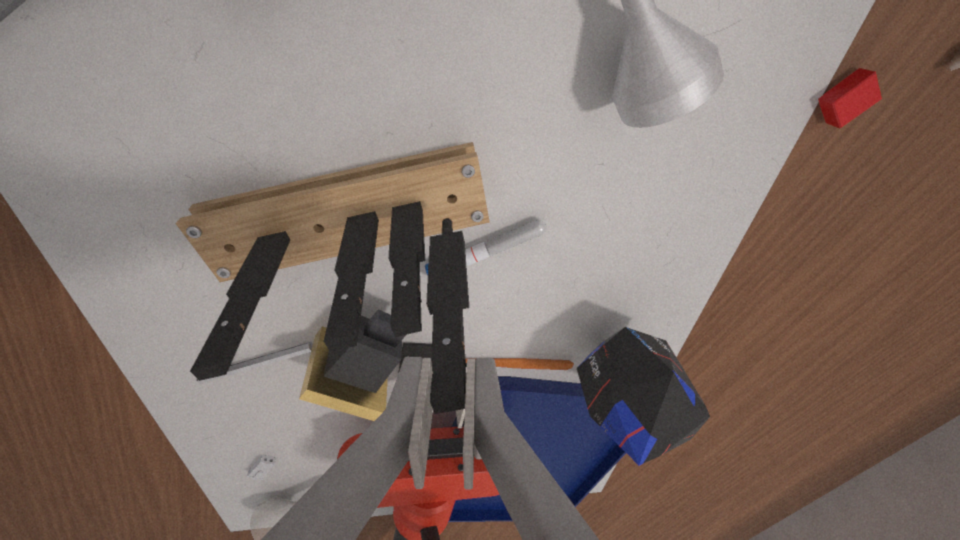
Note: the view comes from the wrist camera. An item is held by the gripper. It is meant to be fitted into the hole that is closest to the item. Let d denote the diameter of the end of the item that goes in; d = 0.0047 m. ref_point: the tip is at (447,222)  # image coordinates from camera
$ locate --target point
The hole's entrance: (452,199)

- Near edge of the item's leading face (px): (446,217)
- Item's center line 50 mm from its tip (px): (448,297)
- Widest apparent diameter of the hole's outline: 11 px
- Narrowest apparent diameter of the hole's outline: 9 px
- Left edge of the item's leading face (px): (441,223)
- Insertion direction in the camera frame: [-0.14, -0.60, 0.79]
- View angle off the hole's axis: 27.5 degrees
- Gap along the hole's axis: 19 mm

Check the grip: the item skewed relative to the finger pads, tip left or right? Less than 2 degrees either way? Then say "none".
Left

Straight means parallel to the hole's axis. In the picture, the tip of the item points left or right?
right

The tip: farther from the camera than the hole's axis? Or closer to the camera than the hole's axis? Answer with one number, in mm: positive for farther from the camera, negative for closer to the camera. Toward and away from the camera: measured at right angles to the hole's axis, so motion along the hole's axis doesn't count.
1

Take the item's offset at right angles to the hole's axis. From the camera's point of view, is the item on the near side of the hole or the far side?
The far side.

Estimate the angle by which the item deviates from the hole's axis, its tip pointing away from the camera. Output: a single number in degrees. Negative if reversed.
0.7
